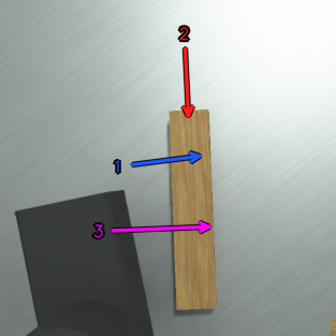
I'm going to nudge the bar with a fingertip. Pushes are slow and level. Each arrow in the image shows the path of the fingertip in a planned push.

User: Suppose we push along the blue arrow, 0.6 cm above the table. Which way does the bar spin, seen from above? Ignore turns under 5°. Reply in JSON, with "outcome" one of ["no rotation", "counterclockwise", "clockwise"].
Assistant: {"outcome": "clockwise"}
